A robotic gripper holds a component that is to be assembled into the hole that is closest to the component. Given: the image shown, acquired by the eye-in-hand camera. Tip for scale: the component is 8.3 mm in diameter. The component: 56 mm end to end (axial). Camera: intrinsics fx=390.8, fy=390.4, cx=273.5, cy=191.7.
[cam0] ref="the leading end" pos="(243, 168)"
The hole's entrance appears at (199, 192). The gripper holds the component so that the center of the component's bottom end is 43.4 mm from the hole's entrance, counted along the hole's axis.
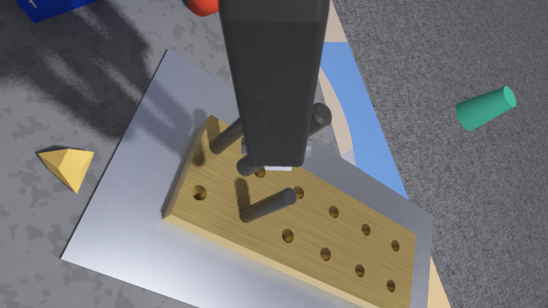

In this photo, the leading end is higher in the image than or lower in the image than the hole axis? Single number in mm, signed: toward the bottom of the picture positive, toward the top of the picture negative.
+0.1
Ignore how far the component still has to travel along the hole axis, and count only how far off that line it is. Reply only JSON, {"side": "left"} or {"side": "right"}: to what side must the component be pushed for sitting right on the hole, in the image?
{"side": "left"}
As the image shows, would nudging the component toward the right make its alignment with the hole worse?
Yes
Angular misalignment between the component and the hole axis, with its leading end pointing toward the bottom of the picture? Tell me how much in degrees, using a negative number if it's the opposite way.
+1
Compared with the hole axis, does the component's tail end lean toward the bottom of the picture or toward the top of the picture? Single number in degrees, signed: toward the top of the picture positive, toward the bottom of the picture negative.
+1
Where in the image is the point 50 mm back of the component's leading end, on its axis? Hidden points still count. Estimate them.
(313, 119)
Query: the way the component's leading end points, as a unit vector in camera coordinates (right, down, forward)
[-0.54, 0.28, 0.79]
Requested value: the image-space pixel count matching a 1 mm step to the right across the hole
1.8
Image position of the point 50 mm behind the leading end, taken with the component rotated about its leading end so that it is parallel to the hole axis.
(314, 122)
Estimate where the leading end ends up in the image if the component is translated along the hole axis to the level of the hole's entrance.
(204, 193)
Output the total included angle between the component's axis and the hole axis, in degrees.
1°
